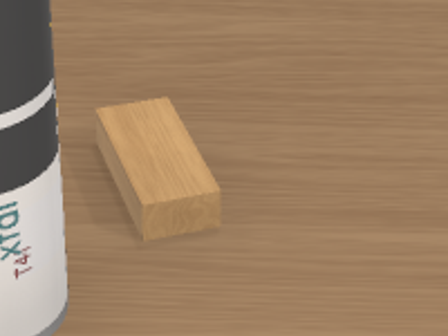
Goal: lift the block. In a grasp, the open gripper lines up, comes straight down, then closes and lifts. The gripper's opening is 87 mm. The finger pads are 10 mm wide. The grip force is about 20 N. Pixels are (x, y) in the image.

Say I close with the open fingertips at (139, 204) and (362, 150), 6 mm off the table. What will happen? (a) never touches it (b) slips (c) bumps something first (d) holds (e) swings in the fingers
c
